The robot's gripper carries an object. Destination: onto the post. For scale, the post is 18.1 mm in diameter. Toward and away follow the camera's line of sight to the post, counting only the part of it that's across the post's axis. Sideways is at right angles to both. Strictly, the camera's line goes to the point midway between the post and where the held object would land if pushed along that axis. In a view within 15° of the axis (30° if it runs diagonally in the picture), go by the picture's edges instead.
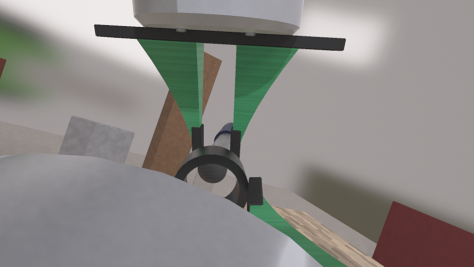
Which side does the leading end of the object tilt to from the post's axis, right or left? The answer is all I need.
left
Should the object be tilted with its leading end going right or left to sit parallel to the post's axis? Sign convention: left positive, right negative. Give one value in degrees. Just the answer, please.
-8
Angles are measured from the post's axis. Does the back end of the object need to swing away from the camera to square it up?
Yes
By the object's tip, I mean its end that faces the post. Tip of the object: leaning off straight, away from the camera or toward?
Away
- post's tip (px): [212, 169]
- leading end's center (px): [212, 177]
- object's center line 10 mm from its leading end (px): [211, 185]
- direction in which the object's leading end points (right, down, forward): [-0.08, -0.19, 0.98]
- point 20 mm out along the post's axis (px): [204, 183]
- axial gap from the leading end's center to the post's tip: 0.0105 m
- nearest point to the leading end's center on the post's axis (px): [208, 176]
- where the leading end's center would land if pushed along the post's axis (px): [215, 170]
